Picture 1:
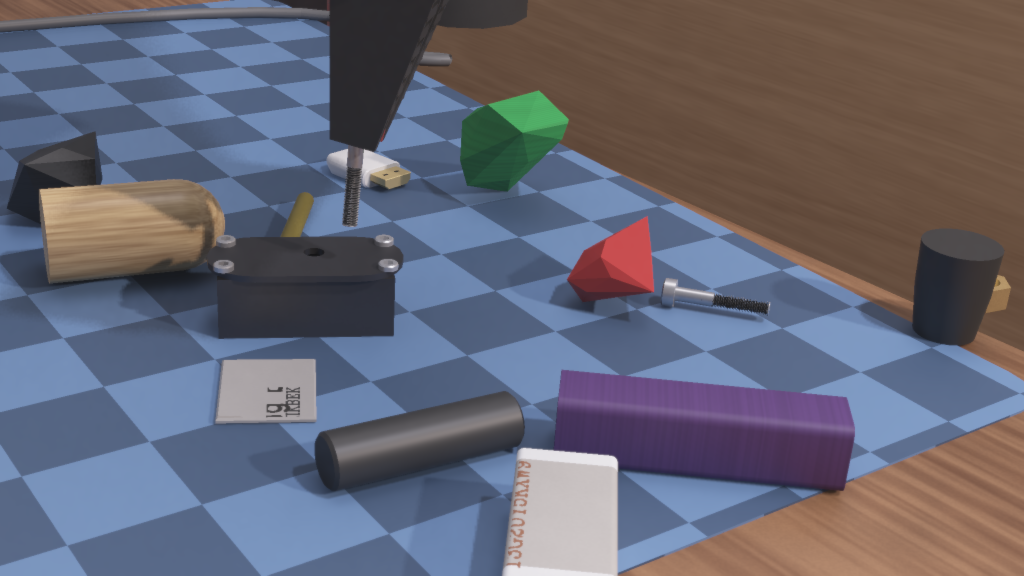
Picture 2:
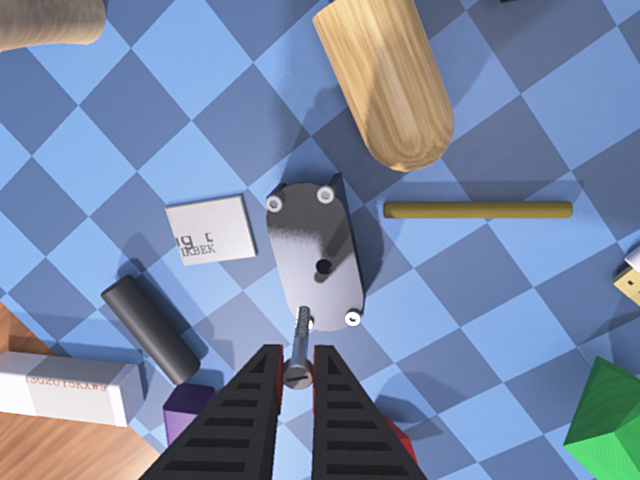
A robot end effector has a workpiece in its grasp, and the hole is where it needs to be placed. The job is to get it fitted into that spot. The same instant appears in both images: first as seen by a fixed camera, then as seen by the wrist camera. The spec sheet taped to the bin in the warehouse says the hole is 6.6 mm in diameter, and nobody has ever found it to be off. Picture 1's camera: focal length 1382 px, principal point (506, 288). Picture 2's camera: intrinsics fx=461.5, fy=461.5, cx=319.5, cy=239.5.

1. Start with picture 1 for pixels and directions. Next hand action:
Swing the workpiece's tail end 4° left and 7° closer to the camera, pivoting on its tip. Move the workpiece 10.9 mm left and 7.5 mm farther from the camera. Then slide it straight in.
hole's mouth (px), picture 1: (314, 252)
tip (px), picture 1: (349, 224)
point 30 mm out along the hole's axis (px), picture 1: (314, 162)
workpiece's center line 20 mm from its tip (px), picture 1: (354, 161)
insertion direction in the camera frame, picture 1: [-0.06, 0.90, 0.43]
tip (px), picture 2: (304, 310)
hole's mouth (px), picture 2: (324, 266)
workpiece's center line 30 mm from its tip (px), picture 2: (298, 365)
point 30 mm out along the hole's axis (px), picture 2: (310, 306)
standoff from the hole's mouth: 12.6 mm
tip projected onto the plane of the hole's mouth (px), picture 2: (310, 294)
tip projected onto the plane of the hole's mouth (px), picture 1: (349, 262)

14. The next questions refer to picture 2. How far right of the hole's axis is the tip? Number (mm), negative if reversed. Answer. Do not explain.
-1.6

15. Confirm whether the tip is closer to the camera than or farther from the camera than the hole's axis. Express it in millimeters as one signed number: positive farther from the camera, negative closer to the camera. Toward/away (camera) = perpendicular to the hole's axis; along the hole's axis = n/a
13.2
